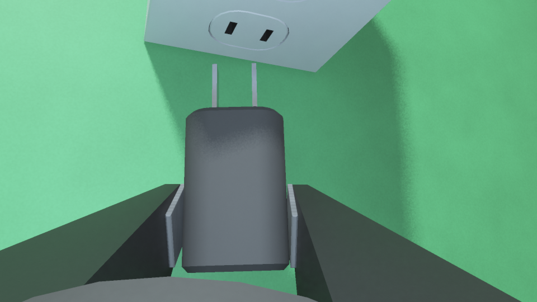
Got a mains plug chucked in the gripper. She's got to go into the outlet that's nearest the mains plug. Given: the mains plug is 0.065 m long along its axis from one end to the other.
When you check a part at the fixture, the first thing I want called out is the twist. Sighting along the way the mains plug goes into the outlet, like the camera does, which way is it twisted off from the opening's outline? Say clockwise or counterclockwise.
counterclockwise

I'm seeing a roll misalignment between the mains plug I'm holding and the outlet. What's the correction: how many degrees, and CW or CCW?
20° CW

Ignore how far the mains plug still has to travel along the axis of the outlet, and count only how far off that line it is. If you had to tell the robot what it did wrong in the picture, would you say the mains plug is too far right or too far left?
I'd say it's too far left.

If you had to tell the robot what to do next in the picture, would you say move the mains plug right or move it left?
I'd say move it right.

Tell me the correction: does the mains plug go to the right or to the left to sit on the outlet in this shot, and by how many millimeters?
To the right, 4 millimeters

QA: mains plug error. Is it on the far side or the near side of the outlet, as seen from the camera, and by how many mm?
Far side, 1 mm

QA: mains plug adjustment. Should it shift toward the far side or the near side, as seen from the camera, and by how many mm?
Near side, 1 mm

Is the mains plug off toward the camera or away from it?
away

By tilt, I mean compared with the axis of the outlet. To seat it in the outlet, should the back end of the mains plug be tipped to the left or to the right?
left

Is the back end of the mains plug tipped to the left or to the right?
right

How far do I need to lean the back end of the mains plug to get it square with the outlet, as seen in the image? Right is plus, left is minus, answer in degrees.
-2°
